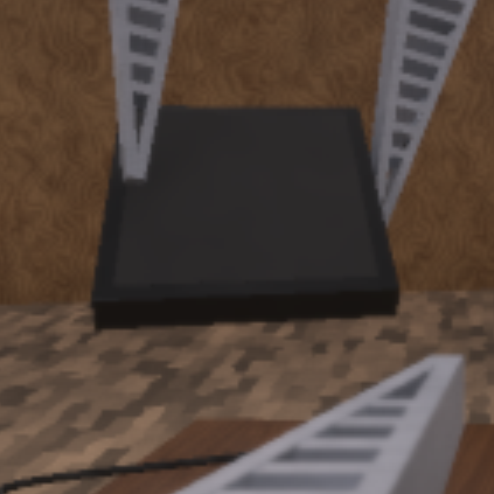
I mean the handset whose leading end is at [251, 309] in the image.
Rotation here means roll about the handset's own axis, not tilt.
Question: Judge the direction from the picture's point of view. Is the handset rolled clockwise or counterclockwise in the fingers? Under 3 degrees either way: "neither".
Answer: counterclockwise

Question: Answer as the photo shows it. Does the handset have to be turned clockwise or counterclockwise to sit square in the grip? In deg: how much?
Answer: 16 degrees clockwise
